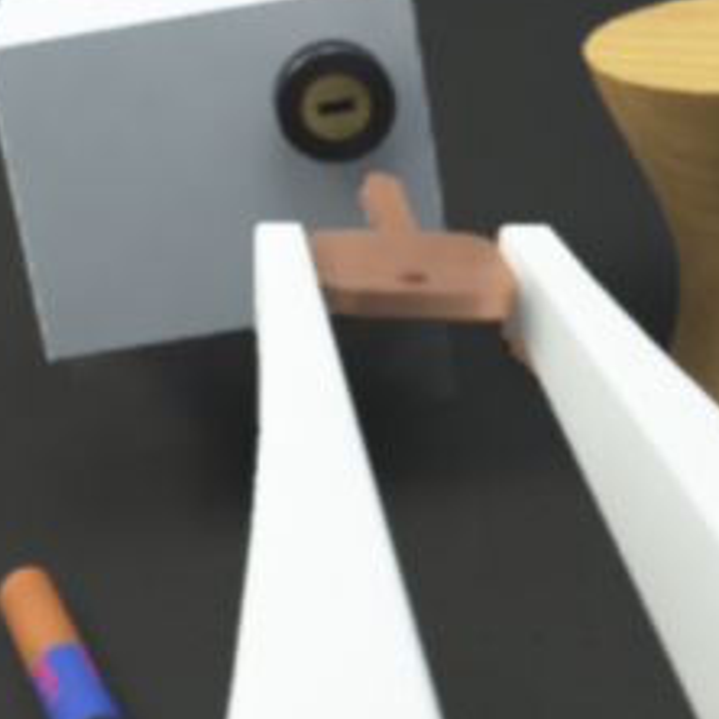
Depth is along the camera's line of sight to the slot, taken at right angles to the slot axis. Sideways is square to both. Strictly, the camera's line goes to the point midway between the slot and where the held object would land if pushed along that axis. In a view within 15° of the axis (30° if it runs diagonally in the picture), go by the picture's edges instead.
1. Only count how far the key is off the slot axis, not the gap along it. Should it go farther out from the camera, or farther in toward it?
Farther in toward the camera, 2.0 mm.
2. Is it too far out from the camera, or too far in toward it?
Too far out from the camera, 2.0 mm.
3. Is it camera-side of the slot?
No.
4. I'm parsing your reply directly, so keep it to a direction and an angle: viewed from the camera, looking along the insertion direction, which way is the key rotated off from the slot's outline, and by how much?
clockwise 11°
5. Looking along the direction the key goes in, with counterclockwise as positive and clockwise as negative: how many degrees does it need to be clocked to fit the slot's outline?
11°
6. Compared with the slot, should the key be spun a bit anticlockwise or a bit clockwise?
anticlockwise
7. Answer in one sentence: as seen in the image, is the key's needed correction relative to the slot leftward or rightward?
Its needed correction is leftward.
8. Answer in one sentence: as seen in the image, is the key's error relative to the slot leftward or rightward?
Its error is rightward.
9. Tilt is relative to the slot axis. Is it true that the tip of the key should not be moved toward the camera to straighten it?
No
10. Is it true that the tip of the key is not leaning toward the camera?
Yes
